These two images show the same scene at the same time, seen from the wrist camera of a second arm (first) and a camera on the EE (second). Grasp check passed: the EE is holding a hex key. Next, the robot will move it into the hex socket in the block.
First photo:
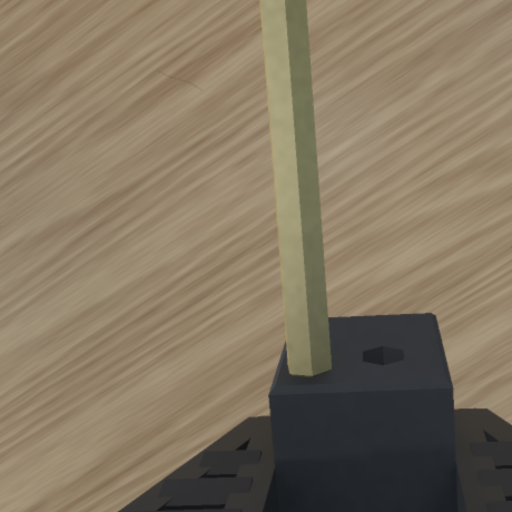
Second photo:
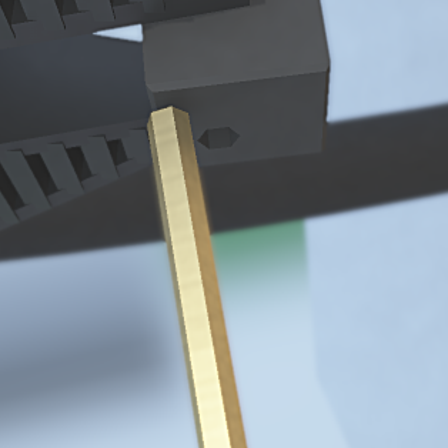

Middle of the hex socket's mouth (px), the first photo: [383, 355]
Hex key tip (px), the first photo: [309, 370]
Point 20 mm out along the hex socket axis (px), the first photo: [371, 151]
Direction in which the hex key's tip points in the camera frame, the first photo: [0.07, 0.99, 0.13]
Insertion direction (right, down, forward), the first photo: [0.07, 0.98, 0.20]
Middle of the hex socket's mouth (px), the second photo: [218, 138]
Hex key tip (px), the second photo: [167, 117]
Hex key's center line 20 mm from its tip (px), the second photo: [197, 299]
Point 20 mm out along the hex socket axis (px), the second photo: [237, 311]
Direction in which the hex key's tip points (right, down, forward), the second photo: [-0.16, -0.91, 0.38]
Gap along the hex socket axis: 1 mm
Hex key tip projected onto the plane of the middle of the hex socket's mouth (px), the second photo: [166, 109]
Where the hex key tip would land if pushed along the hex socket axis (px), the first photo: [310, 379]
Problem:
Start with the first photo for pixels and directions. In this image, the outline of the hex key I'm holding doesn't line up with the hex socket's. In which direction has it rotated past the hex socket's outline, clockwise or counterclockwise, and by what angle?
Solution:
Counterclockwise, 12°.
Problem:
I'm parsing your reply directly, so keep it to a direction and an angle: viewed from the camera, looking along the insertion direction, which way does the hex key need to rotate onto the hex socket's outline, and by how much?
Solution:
clockwise 12°
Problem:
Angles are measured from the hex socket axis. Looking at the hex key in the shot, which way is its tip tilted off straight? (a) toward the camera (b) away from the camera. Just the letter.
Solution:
a
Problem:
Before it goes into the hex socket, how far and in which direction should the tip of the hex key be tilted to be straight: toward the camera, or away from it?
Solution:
4° away from the camera
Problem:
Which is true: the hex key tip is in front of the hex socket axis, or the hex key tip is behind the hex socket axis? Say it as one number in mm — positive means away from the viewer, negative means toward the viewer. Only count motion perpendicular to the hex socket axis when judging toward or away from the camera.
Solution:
-4
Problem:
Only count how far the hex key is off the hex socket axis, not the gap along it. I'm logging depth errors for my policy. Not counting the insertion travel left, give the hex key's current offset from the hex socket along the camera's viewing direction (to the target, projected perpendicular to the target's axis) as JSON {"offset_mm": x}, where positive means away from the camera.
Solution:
{"offset_mm": -4}
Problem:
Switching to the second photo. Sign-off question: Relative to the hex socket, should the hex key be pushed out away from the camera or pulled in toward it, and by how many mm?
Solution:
Out away from the camera, 6 mm
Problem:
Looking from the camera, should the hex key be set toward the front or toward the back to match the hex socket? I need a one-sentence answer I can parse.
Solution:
It should be set toward the back.
